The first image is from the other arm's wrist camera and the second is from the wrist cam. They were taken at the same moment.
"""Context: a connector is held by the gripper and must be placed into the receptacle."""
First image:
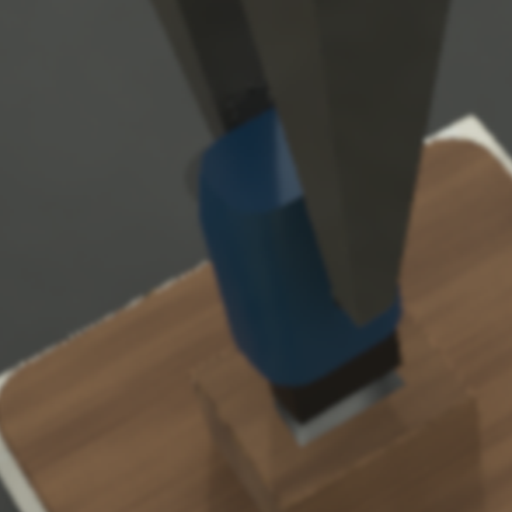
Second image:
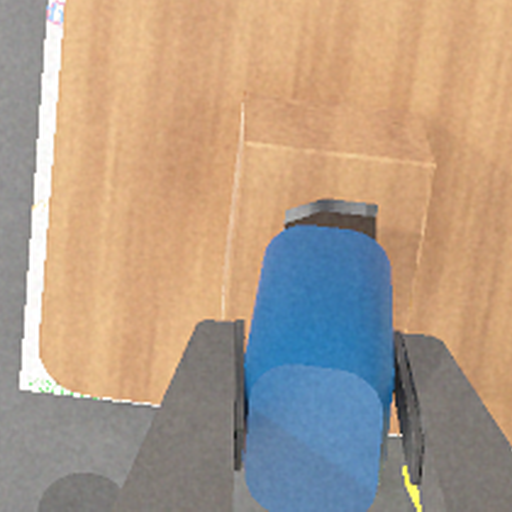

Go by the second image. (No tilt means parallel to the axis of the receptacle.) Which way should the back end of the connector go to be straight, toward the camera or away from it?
Away from the camera, by 3°.
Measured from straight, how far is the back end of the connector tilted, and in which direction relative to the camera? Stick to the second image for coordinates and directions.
3°, toward the camera
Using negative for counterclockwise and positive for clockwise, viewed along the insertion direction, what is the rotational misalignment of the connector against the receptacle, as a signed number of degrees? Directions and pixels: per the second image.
-3°
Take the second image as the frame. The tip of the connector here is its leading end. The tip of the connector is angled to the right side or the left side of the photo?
It is angled to the right side.
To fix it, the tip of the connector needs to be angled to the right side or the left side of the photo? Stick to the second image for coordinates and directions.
It needs to be angled to the left side.
